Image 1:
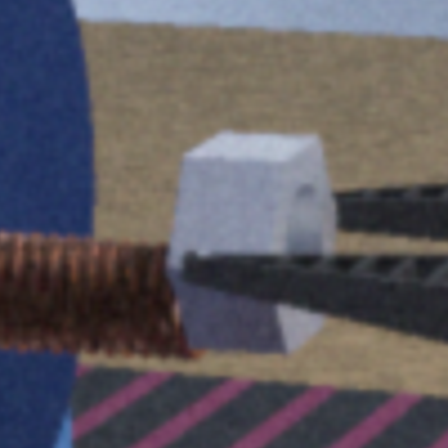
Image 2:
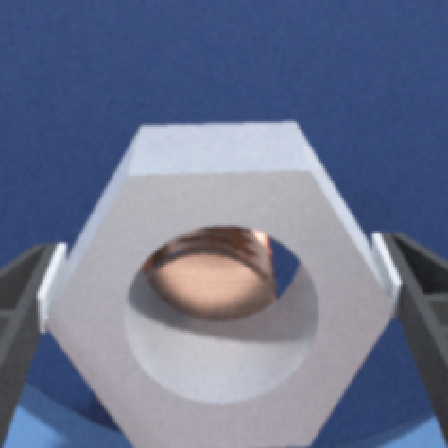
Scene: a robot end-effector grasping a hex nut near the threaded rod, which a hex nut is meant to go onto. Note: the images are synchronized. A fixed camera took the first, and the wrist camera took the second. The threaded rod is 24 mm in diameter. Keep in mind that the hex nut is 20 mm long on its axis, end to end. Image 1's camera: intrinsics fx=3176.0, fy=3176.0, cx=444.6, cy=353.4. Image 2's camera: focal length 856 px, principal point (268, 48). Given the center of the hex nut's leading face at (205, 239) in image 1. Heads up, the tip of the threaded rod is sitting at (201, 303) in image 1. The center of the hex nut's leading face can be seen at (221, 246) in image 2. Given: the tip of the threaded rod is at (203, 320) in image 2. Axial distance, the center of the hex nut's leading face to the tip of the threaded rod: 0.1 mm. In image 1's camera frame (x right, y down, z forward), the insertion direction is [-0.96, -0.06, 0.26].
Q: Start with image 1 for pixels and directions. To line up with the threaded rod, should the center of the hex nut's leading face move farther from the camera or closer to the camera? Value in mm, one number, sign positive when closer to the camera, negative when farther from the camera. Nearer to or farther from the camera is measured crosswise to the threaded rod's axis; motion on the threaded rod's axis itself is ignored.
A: -0.4
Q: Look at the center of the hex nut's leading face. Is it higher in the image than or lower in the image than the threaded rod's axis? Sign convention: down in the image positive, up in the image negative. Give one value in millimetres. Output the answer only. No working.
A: -12.4
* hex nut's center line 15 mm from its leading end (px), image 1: (277, 244)
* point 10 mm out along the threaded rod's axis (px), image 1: (249, 306)
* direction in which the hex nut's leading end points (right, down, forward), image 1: [-0.96, -0.06, 0.26]
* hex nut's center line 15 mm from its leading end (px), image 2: (221, 295)
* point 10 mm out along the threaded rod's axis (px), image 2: (203, 357)
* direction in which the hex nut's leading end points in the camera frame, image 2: [-0.06, -0.21, 0.98]
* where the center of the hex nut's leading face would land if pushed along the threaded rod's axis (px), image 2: (221, 246)
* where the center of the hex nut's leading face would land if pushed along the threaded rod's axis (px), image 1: (204, 239)
